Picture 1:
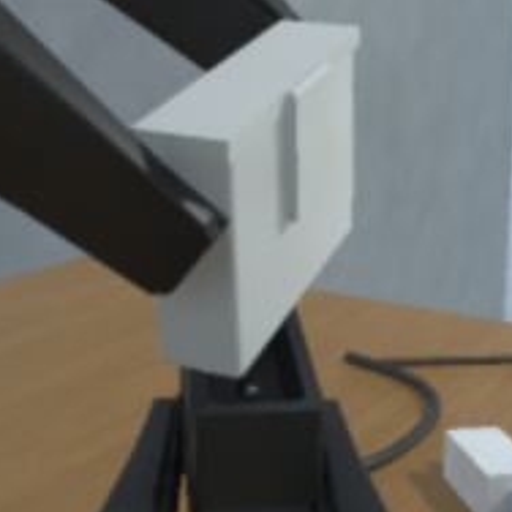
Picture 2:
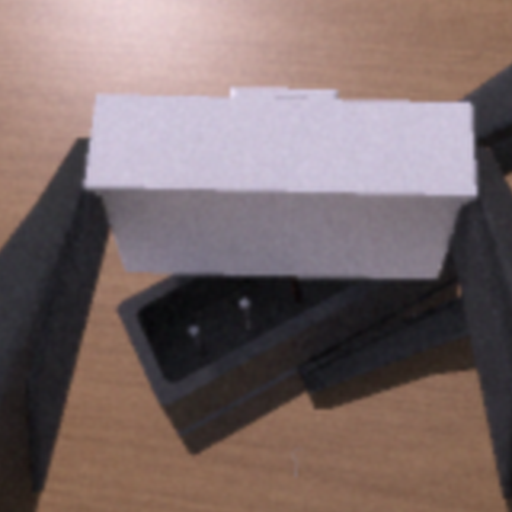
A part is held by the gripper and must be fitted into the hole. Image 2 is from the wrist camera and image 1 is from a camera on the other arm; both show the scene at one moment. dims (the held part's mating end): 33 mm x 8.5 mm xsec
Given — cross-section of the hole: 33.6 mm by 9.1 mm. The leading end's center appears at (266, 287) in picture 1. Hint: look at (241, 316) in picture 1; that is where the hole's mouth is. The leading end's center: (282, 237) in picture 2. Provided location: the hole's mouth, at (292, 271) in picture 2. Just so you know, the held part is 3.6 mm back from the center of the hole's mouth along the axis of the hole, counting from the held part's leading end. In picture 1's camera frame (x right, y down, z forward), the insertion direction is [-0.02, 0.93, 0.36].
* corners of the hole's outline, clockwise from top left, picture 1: (191, 252), (265, 250), (307, 400), (209, 404)
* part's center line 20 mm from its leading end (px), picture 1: (260, 108)
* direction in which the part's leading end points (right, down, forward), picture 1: [0.03, 0.91, 0.42]
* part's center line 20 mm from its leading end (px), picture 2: (282, 161)
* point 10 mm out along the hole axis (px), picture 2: (285, 236)
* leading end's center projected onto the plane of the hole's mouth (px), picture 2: (285, 249)
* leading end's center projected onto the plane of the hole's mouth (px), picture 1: (265, 317)
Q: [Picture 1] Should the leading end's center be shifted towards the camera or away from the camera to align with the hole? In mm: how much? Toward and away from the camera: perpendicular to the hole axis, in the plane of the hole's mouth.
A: away, 0.1 mm
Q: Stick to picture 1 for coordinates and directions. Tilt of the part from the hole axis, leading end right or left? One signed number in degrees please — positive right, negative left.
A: 3
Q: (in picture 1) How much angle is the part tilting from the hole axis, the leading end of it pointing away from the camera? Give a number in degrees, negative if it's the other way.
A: 4
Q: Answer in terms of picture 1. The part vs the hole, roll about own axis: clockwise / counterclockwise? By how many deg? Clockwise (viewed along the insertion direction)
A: clockwise, 29 degrees
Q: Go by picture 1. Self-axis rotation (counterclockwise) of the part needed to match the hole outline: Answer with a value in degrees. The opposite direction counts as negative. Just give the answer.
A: 29
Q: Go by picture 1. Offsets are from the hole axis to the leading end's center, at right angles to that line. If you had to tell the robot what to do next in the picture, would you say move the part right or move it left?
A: I'd say move it left.
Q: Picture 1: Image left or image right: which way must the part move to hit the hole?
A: Image left
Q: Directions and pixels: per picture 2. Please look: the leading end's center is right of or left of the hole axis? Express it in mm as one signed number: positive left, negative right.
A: 0.3
